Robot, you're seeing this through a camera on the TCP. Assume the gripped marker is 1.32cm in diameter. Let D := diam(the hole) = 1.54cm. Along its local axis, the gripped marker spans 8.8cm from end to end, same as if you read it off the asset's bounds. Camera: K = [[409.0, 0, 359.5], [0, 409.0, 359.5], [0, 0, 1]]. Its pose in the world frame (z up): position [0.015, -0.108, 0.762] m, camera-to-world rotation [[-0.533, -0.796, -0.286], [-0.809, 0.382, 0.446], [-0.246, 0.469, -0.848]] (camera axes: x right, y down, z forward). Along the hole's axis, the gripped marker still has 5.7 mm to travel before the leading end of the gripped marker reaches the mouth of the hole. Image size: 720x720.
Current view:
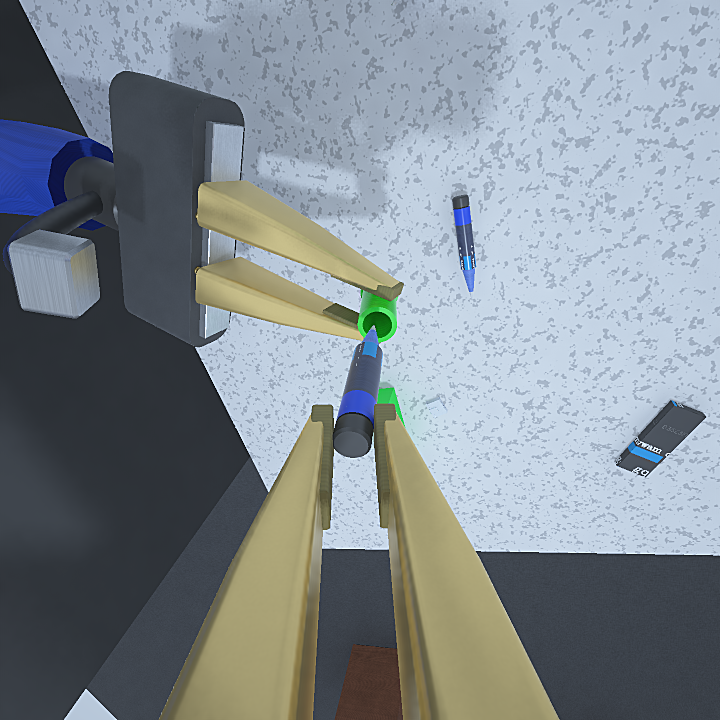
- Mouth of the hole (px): (377, 325)
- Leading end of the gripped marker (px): (373, 326)
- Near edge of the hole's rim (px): (378, 311)
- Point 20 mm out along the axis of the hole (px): (376, 343)
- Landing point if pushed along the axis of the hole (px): (374, 321)

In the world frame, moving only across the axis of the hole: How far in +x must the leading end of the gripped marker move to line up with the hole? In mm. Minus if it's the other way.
-2

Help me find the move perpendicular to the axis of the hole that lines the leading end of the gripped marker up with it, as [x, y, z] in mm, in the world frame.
[-2.4, -0.4, -0.4]

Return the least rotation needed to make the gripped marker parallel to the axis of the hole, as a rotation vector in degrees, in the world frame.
[2, -2, 0]

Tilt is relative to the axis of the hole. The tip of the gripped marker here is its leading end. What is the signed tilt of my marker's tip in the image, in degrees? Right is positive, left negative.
3°
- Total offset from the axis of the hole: 3 mm
